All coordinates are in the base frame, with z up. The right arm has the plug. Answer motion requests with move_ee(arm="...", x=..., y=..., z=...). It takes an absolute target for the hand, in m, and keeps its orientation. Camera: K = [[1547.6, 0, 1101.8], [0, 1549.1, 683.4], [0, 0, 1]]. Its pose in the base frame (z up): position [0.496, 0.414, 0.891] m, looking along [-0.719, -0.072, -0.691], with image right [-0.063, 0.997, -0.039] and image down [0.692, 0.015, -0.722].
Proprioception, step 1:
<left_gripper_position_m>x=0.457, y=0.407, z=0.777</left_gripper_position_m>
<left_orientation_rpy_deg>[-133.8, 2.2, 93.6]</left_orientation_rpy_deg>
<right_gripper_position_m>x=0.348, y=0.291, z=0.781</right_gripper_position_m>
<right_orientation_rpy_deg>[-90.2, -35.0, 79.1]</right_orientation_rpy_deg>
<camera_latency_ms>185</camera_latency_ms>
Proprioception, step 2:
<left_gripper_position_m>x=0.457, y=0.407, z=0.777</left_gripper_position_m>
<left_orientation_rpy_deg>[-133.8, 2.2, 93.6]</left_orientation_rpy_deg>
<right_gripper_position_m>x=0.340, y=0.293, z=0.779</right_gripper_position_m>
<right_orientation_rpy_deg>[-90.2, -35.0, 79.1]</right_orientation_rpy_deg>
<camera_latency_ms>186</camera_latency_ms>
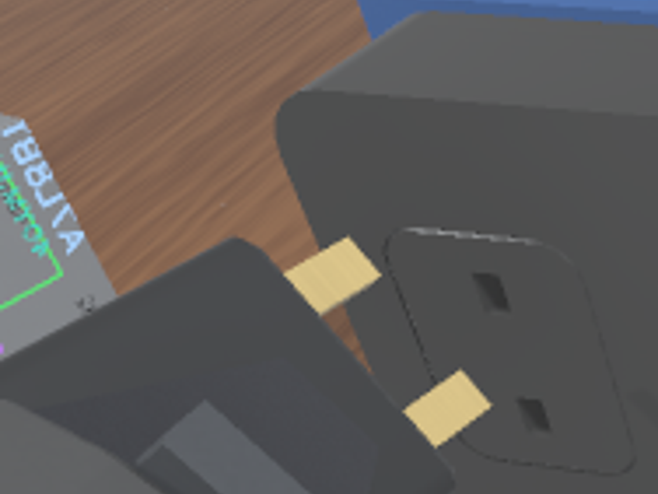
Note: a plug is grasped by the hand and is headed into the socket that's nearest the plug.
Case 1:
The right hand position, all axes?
x=0.340, y=0.293, z=0.779

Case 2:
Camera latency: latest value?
186 ms

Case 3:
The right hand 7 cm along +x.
move_ee(arm="right", x=0.410, y=0.293, z=0.779)

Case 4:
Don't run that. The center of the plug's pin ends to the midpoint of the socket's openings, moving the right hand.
move_ee(arm="right", x=0.323, y=0.296, z=0.764)

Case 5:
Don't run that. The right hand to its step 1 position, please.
move_ee(arm="right", x=0.348, y=0.291, z=0.781)
